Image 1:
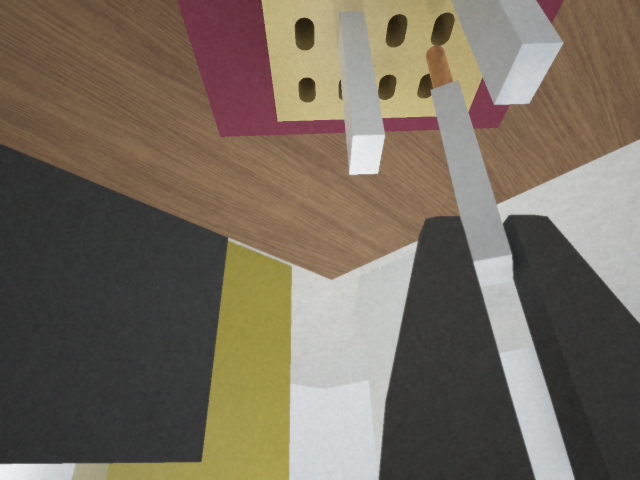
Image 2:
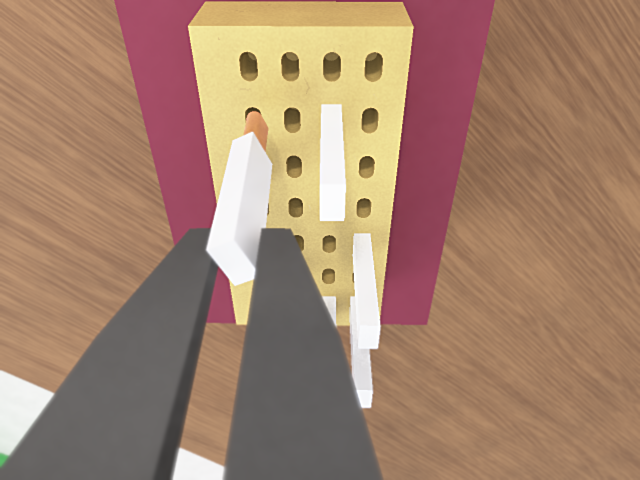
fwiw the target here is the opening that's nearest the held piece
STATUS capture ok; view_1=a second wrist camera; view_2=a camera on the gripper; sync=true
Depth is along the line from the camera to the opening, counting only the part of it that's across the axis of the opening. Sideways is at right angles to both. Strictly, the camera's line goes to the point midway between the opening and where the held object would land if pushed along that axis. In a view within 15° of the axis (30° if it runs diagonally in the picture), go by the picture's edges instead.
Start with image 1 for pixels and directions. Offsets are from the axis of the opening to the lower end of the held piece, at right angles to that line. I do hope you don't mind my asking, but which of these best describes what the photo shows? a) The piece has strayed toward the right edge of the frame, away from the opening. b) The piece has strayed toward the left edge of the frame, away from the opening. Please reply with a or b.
b

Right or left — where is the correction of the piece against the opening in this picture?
Right

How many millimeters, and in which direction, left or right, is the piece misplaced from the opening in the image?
3.3 mm, left

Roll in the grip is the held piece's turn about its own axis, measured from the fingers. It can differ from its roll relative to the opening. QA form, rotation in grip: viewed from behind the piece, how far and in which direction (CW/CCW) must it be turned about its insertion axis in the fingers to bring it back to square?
24° CW

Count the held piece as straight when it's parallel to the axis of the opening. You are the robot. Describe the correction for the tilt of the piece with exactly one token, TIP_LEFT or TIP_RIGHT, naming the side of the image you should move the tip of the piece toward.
TIP_LEFT

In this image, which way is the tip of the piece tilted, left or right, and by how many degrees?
Right, 2 degrees

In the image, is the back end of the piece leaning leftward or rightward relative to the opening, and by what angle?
Leftward, 2°

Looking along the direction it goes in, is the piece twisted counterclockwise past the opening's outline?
Yes.

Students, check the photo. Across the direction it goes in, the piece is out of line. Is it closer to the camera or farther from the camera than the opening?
Farther

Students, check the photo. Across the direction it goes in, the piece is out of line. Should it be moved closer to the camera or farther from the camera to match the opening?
Closer

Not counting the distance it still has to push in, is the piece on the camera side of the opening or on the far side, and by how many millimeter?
On the far side, 1.2 mm.
